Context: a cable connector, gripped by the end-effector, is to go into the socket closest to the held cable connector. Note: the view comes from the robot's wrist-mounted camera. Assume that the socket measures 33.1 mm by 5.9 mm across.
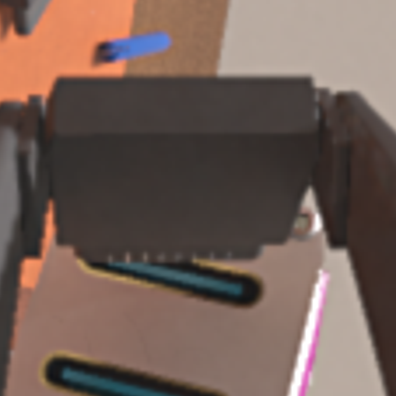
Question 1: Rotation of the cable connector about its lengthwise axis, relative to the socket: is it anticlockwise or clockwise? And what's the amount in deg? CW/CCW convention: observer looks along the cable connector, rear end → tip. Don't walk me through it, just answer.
anticlockwise, 17 degrees

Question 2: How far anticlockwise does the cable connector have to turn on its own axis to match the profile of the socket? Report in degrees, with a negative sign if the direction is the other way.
-17

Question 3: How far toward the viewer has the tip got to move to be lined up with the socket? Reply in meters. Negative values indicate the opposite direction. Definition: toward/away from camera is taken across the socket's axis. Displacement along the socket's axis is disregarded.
0.000

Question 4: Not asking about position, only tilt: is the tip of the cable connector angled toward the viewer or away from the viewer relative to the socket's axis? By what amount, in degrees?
away, 3 degrees

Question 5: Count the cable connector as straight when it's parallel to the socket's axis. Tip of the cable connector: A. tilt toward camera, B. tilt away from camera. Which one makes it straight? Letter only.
A

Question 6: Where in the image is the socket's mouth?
x=169, y=272

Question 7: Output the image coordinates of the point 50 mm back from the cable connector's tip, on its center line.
x=185, y=106

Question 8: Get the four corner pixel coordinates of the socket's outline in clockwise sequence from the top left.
x=88, y=237, x=262, y=277, x=254, y=308, x=79, y=266

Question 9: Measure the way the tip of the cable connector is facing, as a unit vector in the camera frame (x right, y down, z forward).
[-0.03, 0.45, 0.89]

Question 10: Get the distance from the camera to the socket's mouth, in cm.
20.4 cm

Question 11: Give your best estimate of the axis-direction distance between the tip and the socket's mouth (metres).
0.012 m
